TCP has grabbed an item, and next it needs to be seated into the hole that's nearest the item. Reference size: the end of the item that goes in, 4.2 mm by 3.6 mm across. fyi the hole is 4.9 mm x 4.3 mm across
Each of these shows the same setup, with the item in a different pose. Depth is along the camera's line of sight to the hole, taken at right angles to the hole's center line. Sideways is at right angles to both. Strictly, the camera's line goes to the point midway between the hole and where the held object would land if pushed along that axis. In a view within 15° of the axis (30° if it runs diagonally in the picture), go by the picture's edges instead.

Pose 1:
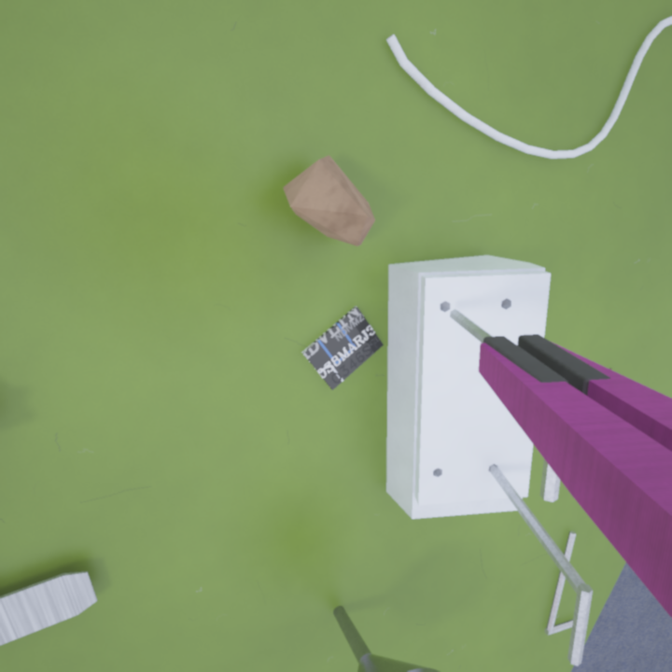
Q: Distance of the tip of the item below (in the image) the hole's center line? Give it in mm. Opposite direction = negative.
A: 0.0
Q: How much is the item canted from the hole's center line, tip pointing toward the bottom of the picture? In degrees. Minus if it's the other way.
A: 0
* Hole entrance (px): (445, 306)
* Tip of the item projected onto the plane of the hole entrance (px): (445, 306)

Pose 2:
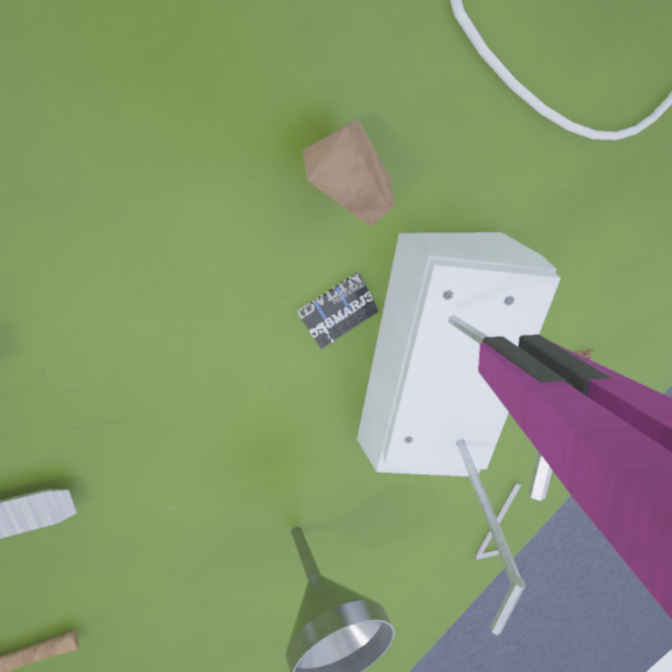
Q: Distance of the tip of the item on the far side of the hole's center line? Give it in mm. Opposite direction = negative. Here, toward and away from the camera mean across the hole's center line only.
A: 3.9
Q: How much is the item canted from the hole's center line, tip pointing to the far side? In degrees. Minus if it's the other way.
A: 13
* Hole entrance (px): (448, 295)
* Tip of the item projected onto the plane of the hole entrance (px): (445, 306)

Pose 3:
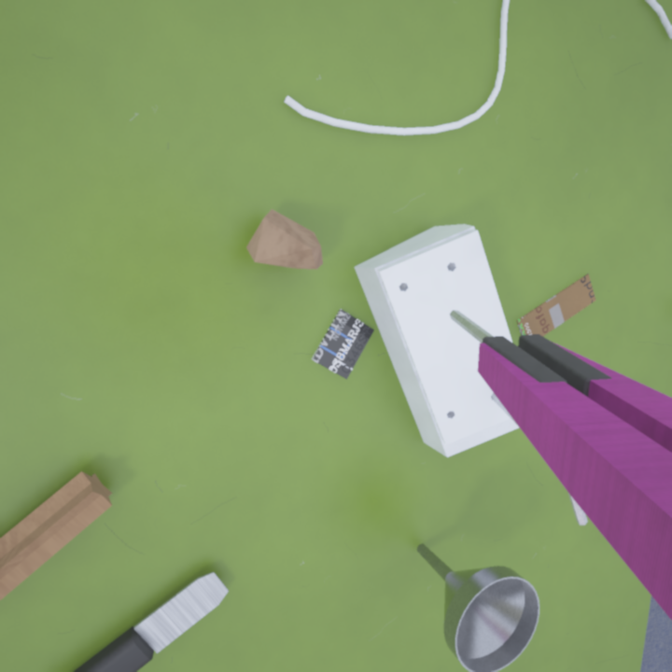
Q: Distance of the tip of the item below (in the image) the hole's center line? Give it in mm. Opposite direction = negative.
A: -1.6
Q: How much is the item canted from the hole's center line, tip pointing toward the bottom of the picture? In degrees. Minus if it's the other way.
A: 0
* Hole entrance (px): (403, 287)
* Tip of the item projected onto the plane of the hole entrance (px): (414, 283)

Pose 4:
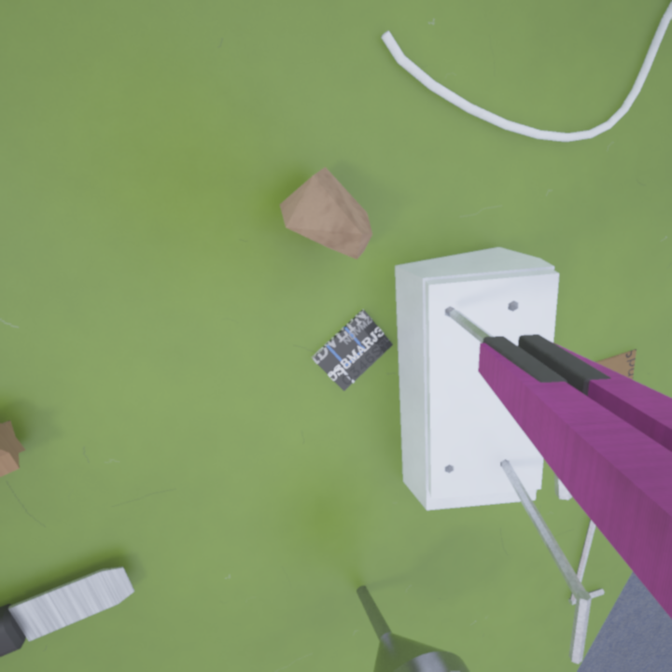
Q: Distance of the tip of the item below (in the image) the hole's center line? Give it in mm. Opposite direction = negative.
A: -2.6
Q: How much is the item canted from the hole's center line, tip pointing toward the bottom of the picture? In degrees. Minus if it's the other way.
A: 5
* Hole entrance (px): (449, 311)
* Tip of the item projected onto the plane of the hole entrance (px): (448, 305)

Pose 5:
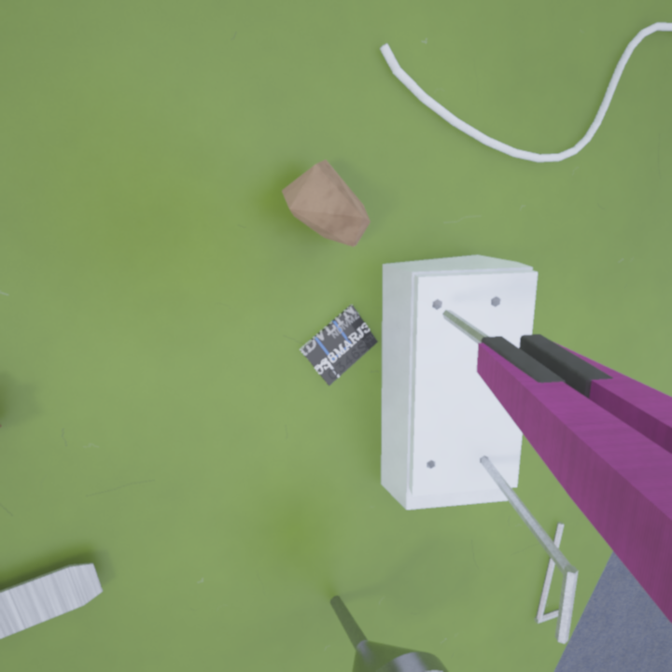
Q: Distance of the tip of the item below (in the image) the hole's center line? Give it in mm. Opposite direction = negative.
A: -1.3
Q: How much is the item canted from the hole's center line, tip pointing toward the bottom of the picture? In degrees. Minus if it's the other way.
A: 0
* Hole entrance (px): (437, 304)
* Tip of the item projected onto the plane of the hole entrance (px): (430, 301)

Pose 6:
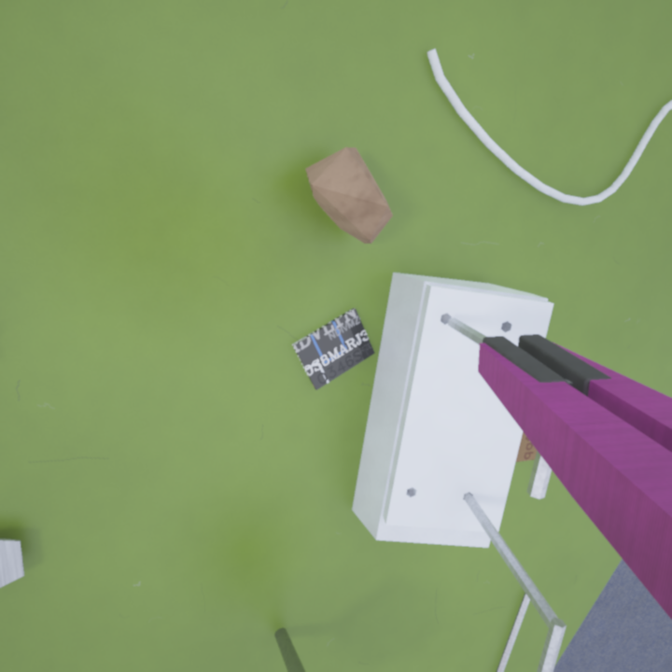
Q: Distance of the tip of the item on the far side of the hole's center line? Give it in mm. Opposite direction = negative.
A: 0.2
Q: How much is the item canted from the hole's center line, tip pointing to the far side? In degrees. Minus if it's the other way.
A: 0
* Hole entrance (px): (445, 318)
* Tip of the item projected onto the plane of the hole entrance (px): (446, 318)

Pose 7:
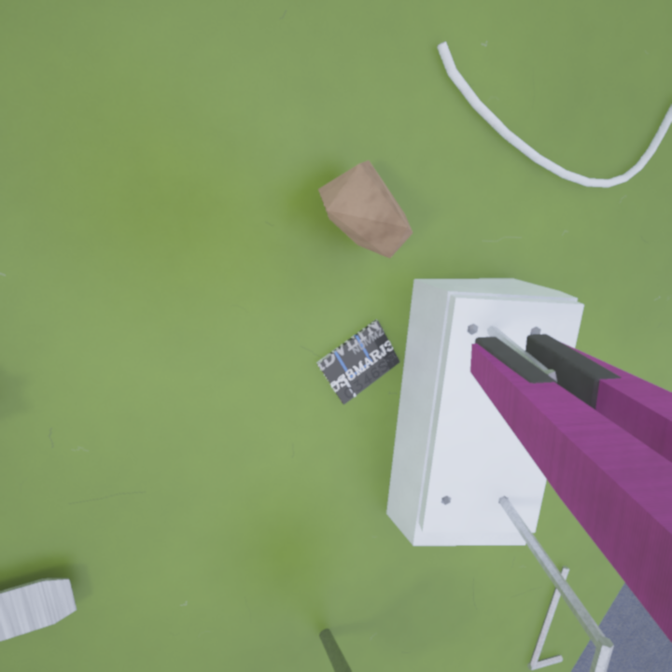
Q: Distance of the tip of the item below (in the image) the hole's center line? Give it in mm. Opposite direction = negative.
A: 0.3
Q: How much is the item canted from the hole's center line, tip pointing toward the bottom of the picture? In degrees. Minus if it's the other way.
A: 8
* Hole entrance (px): (472, 329)
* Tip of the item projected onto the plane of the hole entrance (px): (490, 329)

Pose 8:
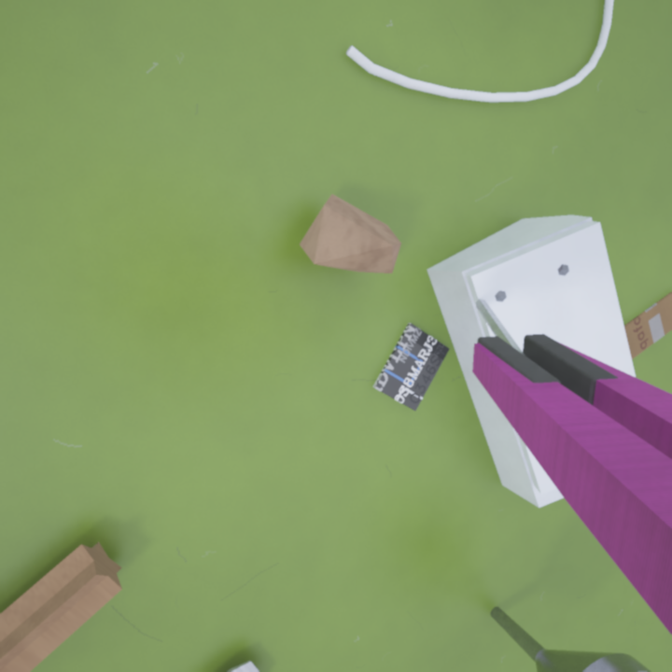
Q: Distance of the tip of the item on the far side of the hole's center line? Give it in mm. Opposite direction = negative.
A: -5.7
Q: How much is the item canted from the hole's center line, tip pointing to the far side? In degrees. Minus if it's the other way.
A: 5
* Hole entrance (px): (500, 296)
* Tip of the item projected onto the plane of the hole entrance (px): (480, 303)
